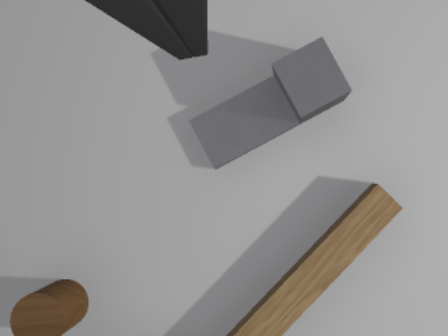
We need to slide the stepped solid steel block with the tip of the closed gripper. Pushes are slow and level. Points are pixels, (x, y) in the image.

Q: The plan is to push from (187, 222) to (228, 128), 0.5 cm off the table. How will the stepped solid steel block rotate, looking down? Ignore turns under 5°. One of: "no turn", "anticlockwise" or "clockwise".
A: clockwise

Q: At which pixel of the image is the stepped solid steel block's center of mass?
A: (291, 94)

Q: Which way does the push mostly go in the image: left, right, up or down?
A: up
